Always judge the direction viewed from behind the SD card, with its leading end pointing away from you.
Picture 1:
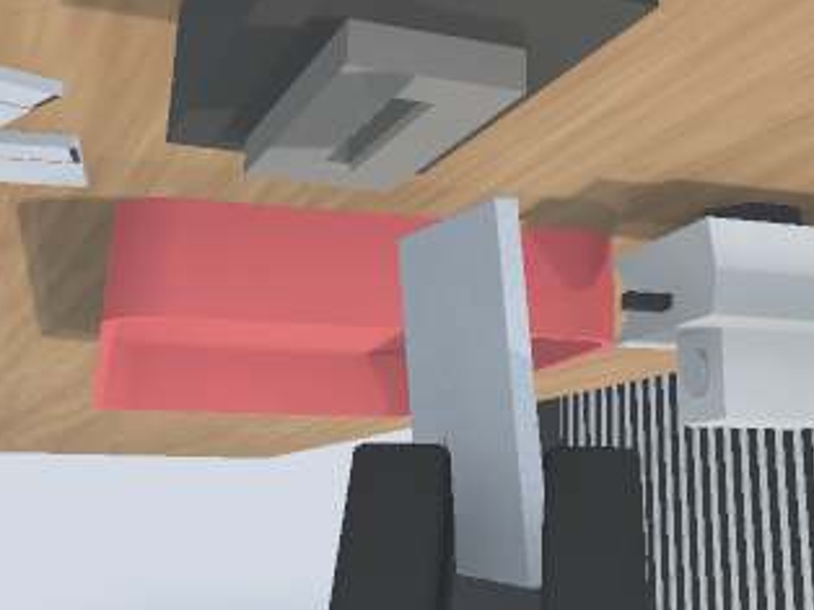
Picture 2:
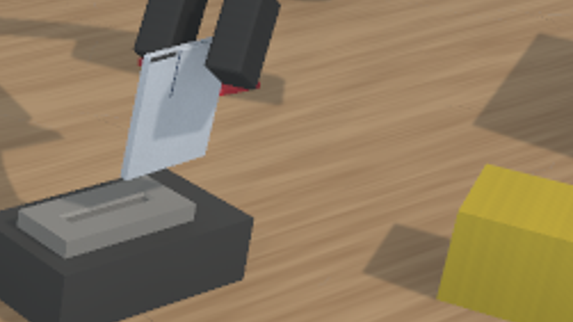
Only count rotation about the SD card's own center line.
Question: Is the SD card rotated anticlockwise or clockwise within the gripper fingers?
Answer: clockwise
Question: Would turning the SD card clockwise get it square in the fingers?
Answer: no
